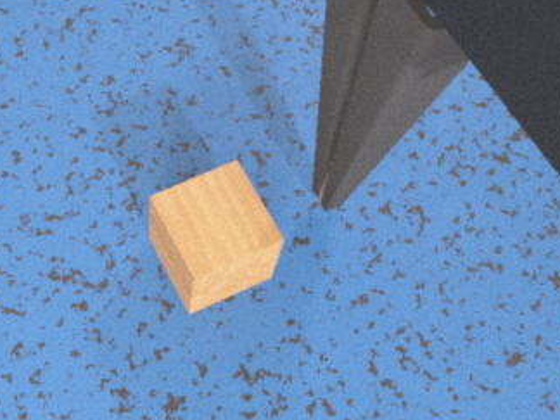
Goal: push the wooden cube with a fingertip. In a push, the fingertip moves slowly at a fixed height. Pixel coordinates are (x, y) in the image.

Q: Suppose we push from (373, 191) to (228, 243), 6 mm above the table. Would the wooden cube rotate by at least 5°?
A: No.

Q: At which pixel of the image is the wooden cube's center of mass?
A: (212, 238)

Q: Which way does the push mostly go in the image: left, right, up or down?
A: left
